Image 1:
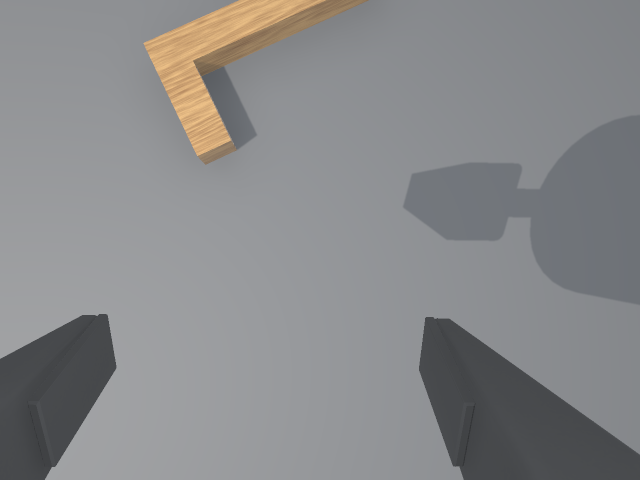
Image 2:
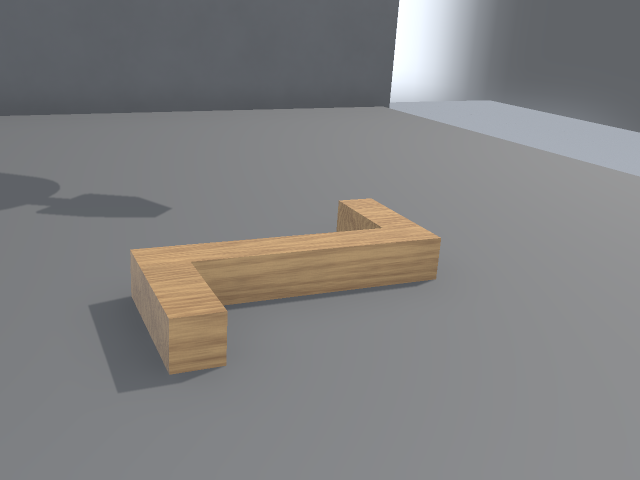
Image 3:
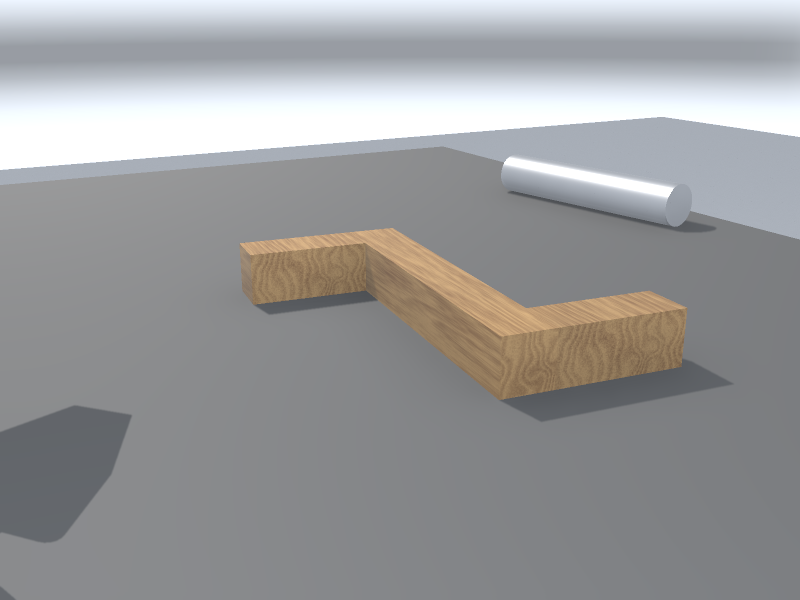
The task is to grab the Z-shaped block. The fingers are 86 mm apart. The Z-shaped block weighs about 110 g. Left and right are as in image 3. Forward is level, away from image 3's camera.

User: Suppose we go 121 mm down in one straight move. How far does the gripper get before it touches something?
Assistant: All the way
